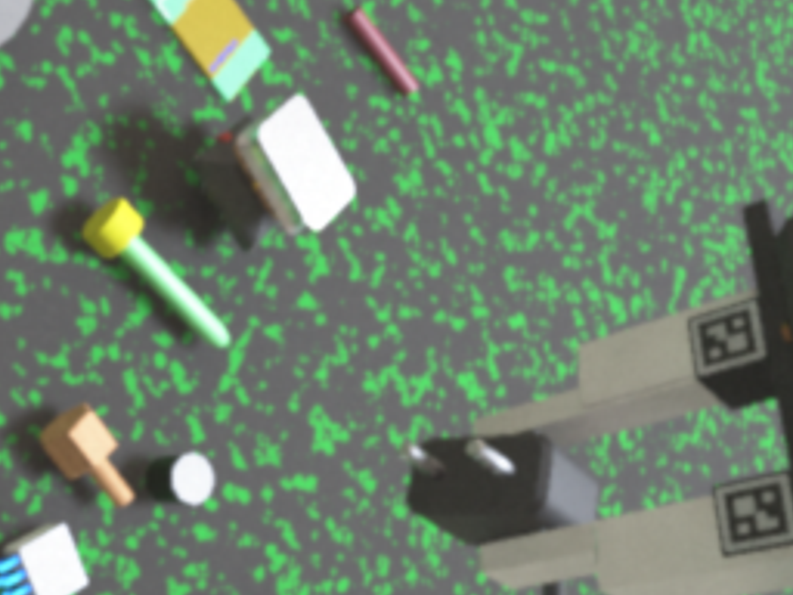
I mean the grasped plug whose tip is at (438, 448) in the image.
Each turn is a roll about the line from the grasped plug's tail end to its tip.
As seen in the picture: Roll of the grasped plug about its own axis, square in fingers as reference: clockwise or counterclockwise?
clockwise
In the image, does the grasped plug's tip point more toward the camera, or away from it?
toward
